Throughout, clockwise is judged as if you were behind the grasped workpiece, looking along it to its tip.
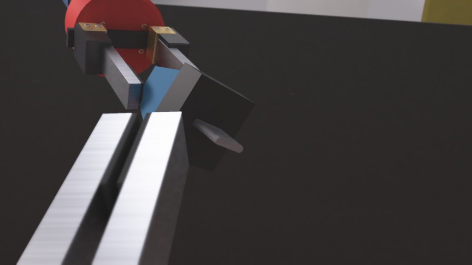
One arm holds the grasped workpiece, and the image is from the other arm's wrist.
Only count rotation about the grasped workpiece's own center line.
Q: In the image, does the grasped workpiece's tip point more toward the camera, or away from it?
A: Toward
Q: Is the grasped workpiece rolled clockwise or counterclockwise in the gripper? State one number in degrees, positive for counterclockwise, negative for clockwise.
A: 28
